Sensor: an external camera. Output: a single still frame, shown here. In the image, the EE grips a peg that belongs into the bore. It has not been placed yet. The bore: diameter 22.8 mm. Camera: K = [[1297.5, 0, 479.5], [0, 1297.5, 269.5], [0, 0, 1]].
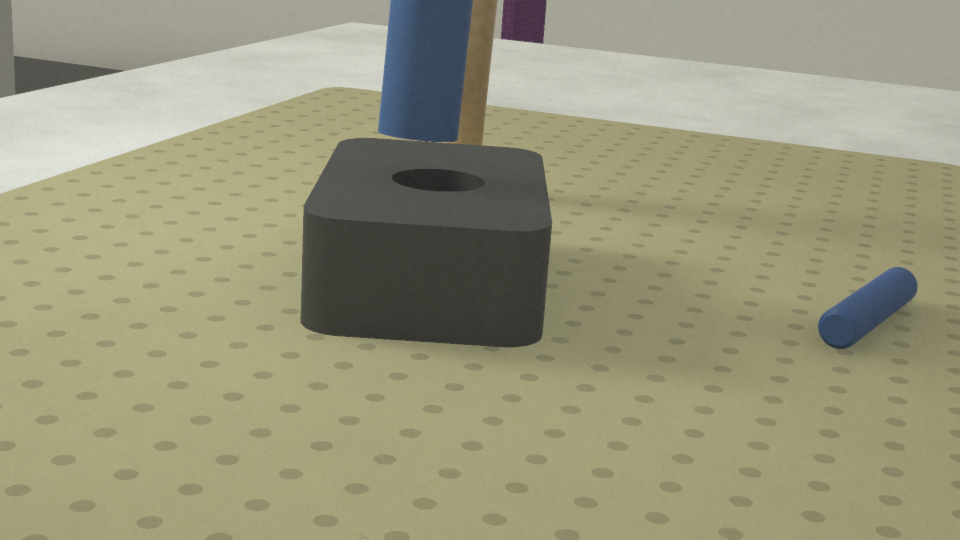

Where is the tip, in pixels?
(417, 135)

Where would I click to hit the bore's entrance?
(438, 179)

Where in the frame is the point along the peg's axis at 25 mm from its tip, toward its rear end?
(428, 30)

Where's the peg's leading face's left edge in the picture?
(377, 131)

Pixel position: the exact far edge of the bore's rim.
(438, 169)

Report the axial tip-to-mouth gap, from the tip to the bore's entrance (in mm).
10.5 mm

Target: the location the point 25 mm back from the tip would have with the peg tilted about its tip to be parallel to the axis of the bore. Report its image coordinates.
(423, 31)

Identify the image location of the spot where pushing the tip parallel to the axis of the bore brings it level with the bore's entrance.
(415, 178)

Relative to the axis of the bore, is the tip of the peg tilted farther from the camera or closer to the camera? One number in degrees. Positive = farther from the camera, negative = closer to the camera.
-5

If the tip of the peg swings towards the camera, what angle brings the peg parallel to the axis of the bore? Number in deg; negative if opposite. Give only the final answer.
-5

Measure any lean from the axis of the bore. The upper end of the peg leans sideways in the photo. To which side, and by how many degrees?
Right, 3°

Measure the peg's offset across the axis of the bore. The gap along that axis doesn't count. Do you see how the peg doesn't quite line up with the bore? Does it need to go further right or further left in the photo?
It needs to go further right.

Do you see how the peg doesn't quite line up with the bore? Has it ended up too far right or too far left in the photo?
It's ended up too far left.
